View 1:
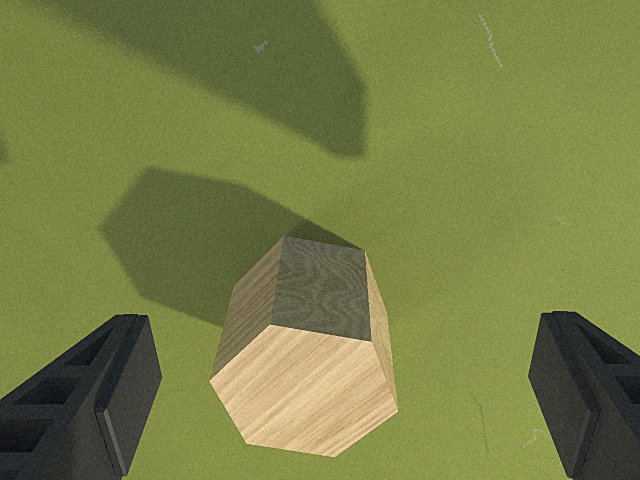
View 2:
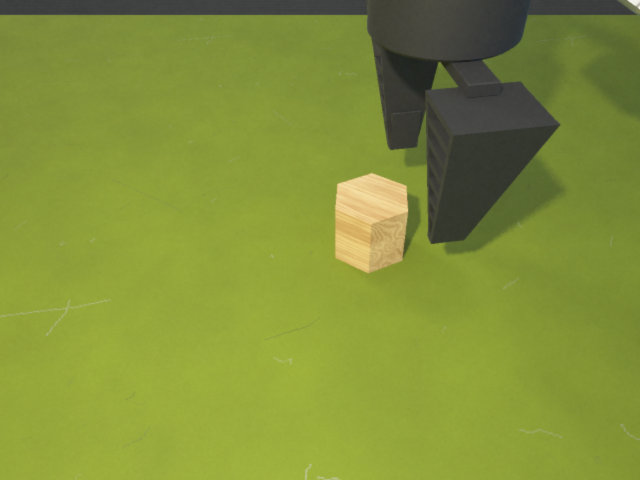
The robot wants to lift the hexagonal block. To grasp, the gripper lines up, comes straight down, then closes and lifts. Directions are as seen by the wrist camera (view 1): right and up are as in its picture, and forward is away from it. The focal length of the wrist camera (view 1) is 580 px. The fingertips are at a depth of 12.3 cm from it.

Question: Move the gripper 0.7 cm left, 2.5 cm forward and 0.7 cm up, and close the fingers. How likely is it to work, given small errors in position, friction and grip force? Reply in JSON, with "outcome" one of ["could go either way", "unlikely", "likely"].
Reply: {"outcome": "could go either way"}

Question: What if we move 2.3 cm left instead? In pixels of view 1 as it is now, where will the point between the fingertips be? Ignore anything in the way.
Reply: [233, 345]
